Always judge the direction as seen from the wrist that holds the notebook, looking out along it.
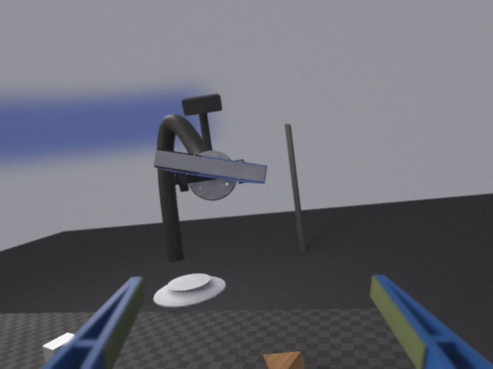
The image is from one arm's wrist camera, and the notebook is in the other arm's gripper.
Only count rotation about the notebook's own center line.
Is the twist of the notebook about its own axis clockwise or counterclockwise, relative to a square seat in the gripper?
Counterclockwise
